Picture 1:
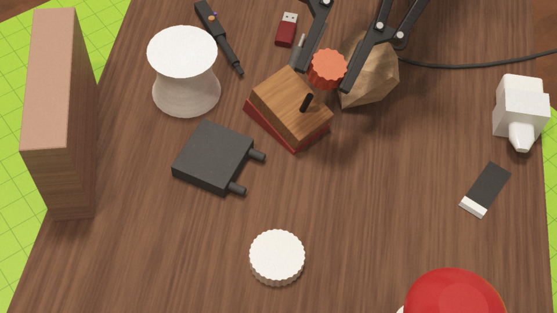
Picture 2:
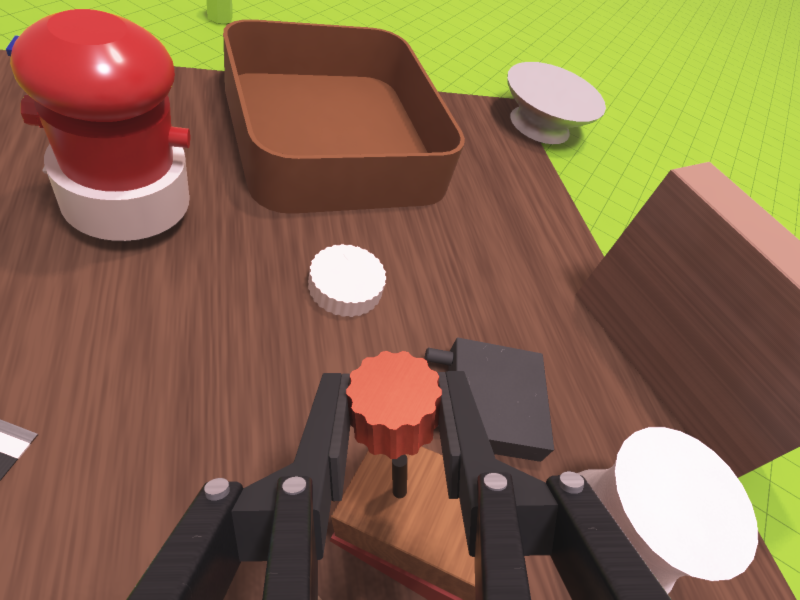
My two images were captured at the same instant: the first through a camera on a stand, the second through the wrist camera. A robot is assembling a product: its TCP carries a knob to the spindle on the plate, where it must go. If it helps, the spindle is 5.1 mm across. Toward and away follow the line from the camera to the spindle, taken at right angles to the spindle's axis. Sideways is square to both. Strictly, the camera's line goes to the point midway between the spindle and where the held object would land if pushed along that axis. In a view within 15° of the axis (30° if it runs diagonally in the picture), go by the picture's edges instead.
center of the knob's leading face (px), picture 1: [323, 75]
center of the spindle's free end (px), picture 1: [310, 95]
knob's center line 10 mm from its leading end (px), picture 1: [327, 67]
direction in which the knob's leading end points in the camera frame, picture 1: [-0.20, 0.38, 0.90]
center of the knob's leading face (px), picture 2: [394, 418]
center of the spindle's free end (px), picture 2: [399, 459]
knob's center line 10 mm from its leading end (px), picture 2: [394, 398]
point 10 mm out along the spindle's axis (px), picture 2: [399, 443]
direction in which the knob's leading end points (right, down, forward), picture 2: [0.00, 0.70, 0.71]
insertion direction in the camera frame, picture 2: [0.00, 0.70, 0.71]
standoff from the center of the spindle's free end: 28.1 mm
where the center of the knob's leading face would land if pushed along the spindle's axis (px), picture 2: [394, 466]
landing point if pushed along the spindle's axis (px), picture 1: [313, 94]

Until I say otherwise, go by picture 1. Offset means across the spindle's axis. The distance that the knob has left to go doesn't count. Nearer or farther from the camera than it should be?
farther

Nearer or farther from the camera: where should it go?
nearer

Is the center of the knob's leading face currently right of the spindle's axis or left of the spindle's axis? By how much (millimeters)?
1.4 mm right

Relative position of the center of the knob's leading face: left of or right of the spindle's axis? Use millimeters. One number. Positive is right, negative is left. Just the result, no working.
1.4
